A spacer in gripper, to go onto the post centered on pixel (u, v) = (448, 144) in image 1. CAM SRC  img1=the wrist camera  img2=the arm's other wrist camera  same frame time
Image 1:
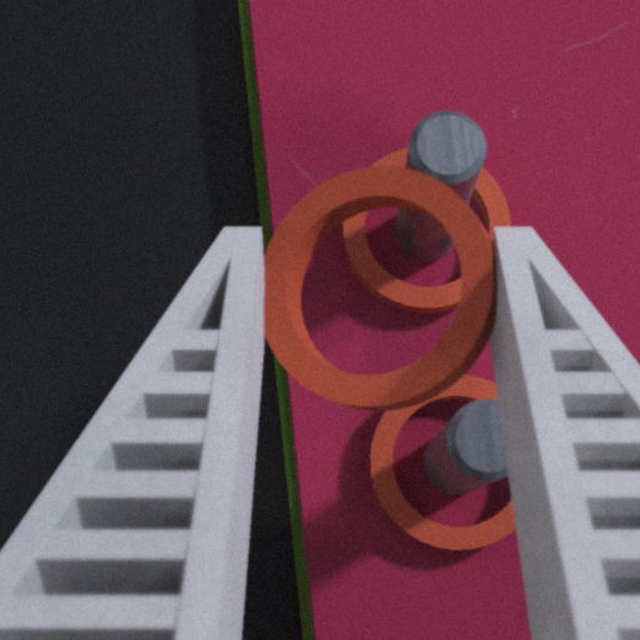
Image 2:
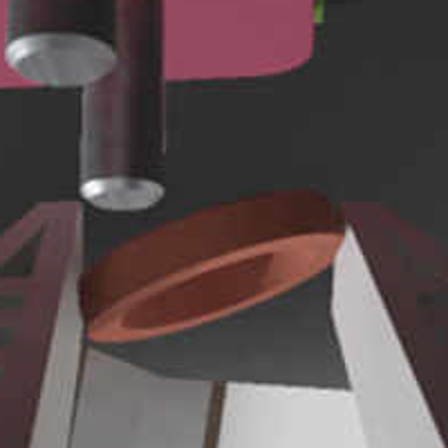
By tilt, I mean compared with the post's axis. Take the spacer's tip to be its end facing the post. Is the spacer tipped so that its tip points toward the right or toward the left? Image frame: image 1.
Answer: Its tip points toward the right.

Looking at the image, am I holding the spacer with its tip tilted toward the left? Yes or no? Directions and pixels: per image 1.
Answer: No

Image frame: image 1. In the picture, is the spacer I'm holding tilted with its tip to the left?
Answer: No

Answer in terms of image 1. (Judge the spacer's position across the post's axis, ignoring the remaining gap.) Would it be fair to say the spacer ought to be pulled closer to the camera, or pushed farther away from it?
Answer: pushed

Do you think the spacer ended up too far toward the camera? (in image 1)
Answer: Yes

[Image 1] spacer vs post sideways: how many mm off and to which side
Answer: 3 mm, left

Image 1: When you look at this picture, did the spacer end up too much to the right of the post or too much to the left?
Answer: left
